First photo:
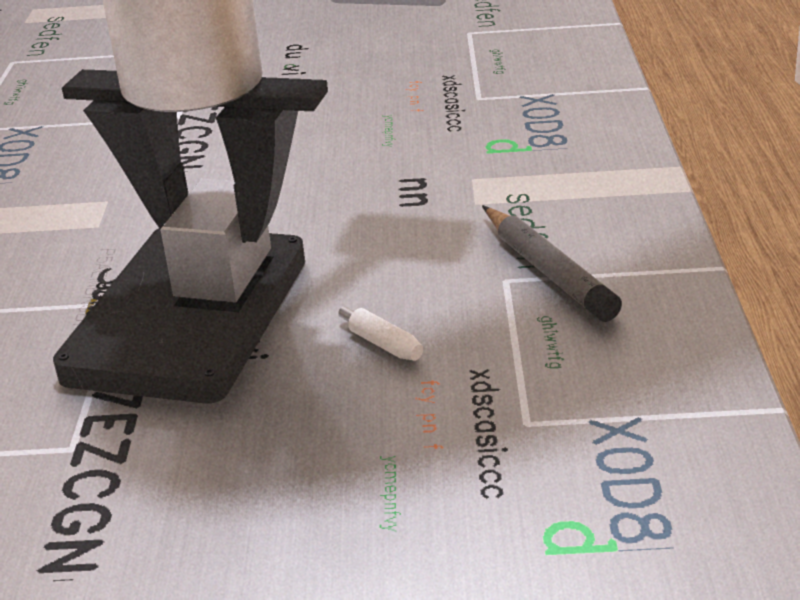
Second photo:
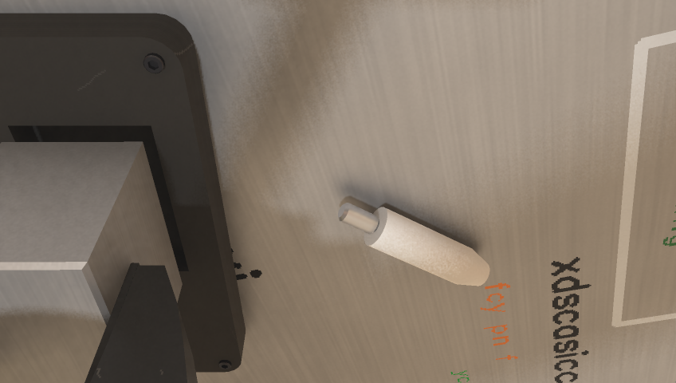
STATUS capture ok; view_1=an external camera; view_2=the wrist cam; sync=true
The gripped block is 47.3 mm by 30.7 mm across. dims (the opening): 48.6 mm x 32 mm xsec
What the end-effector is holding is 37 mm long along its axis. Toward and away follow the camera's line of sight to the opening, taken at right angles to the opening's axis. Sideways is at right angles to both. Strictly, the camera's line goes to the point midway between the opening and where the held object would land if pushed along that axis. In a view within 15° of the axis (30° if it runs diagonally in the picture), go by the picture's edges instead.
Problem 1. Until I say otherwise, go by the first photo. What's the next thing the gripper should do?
It's lined up and straight, so slide it straight in.
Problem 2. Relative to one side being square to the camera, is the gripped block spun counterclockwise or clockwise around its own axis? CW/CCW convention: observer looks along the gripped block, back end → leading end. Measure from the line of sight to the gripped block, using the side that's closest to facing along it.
Clockwise
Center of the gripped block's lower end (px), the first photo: (223, 273)
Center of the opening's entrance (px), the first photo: (225, 280)
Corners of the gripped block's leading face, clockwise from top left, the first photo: (212, 245), (268, 250), (235, 302), (176, 296)
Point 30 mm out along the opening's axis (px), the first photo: (215, 225)
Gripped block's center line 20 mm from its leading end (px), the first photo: (217, 236)
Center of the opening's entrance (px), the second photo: (108, 206)
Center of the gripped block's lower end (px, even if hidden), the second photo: (103, 218)
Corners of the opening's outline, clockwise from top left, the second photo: (7, 125), (151, 125), (188, 271), (74, 271)
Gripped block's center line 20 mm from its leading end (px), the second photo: (73, 281)
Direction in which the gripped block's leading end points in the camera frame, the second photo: [0.00, -0.64, 0.77]
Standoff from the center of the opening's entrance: 4.3 mm
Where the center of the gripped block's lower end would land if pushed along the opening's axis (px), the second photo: (108, 206)
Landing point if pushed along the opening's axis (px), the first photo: (225, 280)
